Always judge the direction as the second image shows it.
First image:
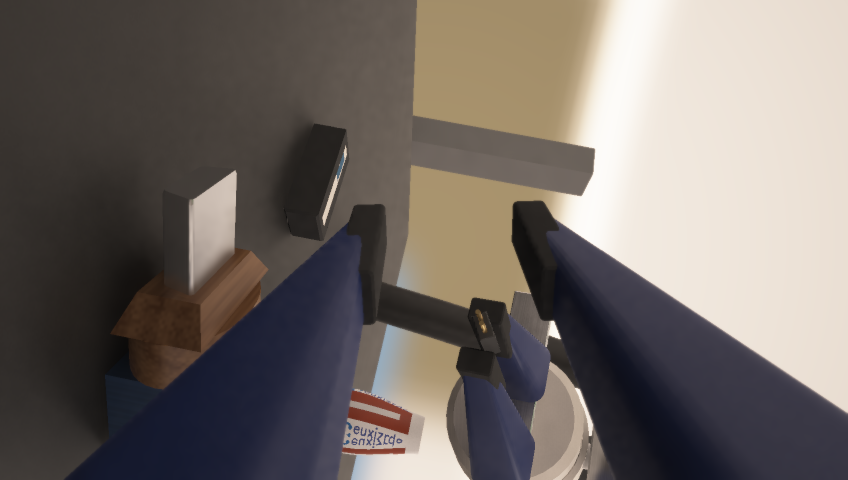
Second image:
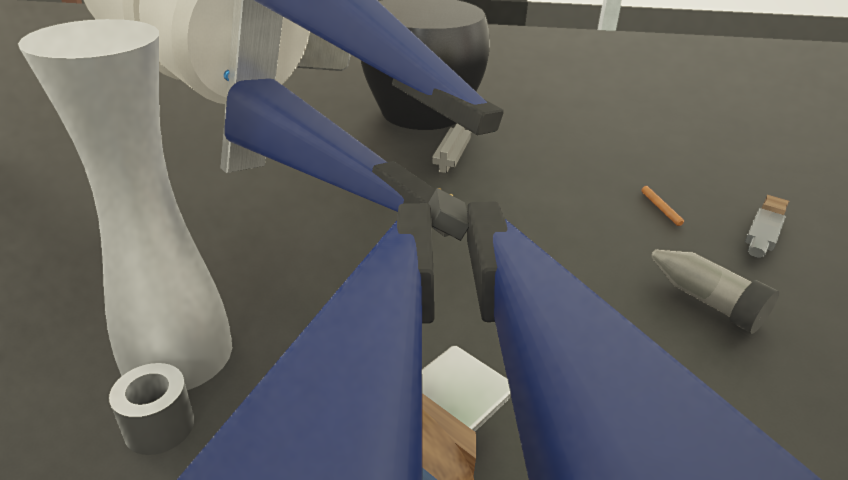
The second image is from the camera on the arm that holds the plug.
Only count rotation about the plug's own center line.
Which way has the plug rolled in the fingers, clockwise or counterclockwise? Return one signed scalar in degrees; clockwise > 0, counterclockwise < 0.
30.0
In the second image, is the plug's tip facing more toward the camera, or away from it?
Away
